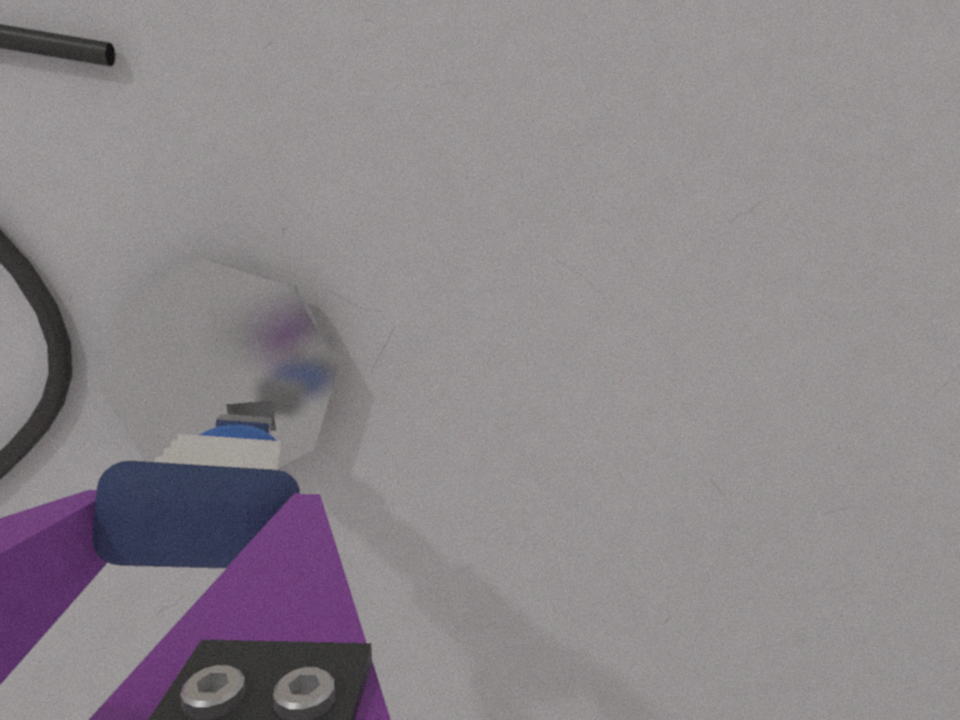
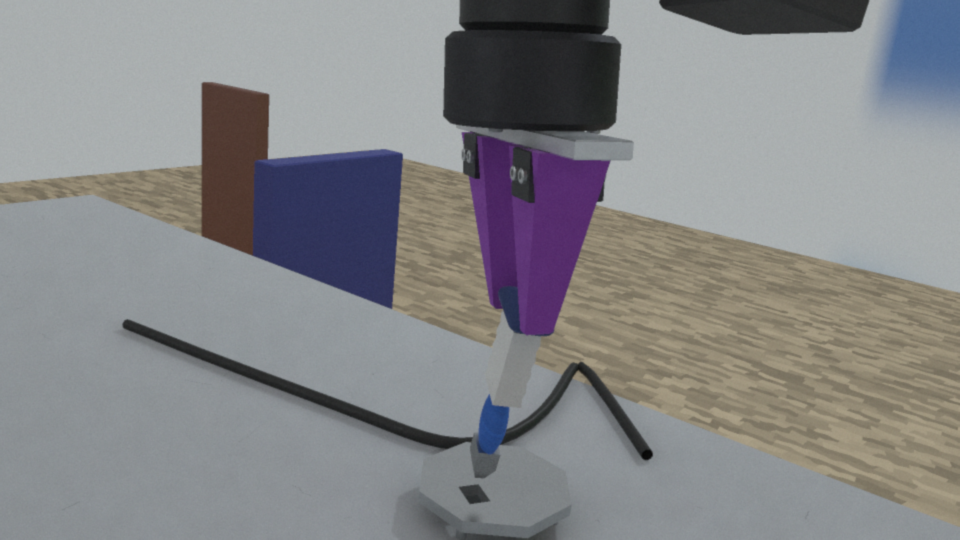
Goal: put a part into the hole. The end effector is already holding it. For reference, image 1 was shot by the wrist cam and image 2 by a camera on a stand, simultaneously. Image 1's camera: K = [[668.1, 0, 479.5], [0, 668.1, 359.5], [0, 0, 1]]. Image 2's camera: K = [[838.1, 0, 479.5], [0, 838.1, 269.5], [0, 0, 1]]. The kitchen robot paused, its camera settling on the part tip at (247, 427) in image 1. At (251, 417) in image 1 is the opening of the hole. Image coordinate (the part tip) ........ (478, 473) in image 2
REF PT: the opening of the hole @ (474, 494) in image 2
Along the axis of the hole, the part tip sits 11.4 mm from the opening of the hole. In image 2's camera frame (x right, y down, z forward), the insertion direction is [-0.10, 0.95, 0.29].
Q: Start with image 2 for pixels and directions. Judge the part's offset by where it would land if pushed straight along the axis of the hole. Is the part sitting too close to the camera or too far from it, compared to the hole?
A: Too close
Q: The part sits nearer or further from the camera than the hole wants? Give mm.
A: Nearer, 1.7 mm.
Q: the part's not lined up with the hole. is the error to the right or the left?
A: to the right
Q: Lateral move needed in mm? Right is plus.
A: -0.9 mm
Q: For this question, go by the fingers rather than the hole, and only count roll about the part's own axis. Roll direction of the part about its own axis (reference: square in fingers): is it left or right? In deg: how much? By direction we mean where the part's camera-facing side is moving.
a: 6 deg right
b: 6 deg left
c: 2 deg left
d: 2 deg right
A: b
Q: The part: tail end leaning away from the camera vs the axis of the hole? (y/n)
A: No
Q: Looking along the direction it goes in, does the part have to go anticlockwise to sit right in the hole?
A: Yes
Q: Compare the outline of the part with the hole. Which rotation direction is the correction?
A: Counterclockwise
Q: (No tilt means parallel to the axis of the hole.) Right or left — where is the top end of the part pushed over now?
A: It is pushed over to the right.
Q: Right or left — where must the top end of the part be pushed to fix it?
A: It must be pushed to the left.
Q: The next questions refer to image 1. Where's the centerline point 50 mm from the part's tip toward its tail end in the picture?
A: (224, 470)
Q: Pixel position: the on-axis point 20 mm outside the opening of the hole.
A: (232, 436)
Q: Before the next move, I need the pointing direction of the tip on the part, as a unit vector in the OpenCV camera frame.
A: [-0.23, -0.09, 0.97]
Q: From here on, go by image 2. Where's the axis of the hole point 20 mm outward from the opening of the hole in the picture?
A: (478, 453)
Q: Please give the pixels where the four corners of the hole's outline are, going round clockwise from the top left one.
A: (458, 486), (478, 484), (490, 501), (469, 504)
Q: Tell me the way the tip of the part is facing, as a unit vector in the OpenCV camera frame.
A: [-0.23, 0.88, 0.41]
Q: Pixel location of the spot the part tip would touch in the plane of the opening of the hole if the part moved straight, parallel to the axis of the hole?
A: (475, 496)
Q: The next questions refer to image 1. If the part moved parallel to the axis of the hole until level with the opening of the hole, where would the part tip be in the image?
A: (257, 416)
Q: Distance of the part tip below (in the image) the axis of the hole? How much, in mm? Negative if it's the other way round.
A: -0.2
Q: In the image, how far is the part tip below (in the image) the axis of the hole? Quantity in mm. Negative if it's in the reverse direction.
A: -0.2
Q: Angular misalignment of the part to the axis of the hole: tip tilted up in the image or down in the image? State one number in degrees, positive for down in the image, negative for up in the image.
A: 5
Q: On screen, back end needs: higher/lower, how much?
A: Lower, 5°
